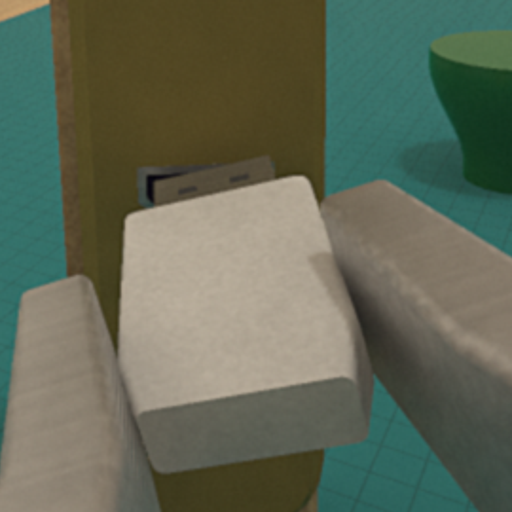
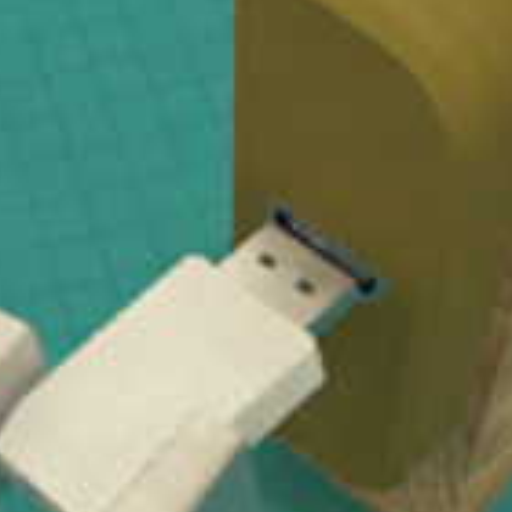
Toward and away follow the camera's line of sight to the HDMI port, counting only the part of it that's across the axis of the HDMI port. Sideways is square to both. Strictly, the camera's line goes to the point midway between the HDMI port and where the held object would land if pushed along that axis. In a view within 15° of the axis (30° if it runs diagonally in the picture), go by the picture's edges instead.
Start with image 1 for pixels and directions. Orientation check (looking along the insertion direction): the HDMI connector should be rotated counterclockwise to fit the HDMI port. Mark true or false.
False
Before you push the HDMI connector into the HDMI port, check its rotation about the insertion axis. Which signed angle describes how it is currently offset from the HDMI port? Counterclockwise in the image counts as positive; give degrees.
+14°
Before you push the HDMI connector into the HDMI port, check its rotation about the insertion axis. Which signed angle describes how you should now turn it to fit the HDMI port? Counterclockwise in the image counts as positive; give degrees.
-14°
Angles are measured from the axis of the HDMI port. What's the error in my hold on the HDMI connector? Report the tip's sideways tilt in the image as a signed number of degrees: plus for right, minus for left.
6°
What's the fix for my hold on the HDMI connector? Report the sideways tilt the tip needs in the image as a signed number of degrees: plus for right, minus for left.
-6°
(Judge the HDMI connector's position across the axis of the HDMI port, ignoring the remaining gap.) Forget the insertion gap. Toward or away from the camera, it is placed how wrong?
Too much toward the camera
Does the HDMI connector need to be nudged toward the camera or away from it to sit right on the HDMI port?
Away from it
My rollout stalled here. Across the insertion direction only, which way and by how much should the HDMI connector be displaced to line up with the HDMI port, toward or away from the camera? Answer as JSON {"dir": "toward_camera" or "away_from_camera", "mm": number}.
{"dir": "away_from_camera", "mm": 2}
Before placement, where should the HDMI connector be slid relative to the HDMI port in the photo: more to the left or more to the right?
It should be slid more to the left.
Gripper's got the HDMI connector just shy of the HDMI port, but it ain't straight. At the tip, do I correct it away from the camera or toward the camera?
Away
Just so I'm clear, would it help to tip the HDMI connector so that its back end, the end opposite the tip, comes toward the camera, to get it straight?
Yes
